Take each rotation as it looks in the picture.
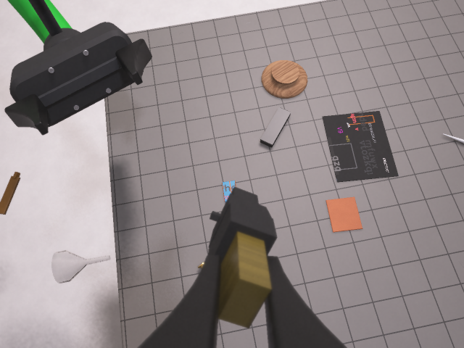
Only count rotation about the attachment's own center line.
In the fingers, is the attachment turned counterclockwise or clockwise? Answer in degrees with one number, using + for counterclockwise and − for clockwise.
-22.4
